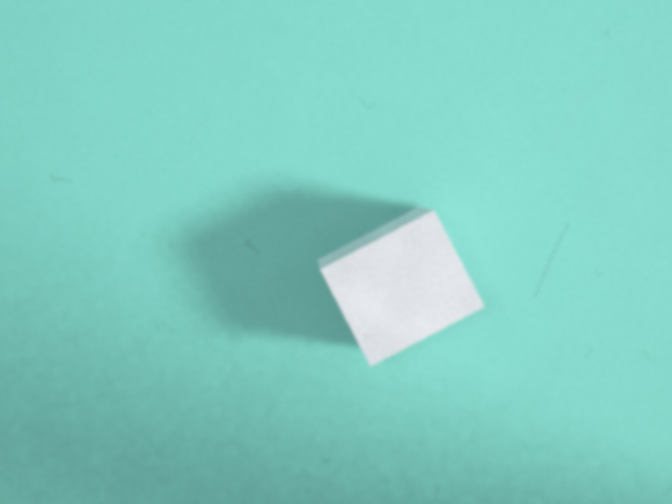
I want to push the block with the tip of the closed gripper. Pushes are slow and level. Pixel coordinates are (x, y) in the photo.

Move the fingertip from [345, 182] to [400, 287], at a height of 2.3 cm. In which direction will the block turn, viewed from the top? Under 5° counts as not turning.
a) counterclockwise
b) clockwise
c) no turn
c
